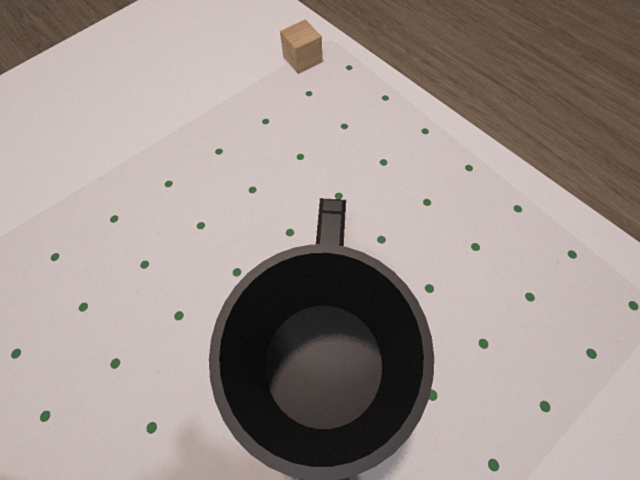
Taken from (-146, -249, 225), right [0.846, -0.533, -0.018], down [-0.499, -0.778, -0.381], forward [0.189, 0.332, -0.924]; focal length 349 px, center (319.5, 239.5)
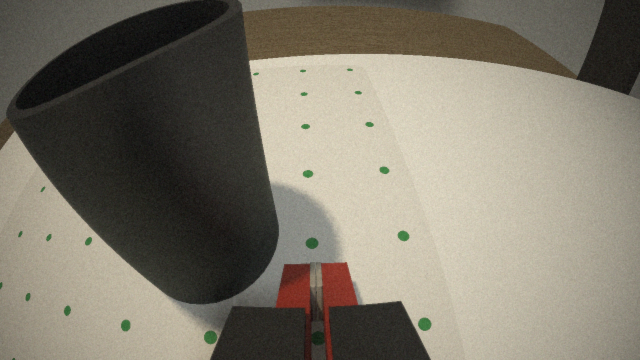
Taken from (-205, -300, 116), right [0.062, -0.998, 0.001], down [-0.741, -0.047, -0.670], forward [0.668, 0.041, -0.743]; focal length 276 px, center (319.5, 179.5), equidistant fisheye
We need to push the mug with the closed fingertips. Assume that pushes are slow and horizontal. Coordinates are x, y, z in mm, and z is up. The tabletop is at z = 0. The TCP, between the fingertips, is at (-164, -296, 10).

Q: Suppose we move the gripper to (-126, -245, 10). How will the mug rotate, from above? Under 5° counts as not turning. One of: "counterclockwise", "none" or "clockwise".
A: counterclockwise

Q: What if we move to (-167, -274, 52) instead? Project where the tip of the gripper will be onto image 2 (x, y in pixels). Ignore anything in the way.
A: (234, 227)

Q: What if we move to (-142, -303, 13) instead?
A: (336, 231)

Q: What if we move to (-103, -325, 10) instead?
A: (377, 173)
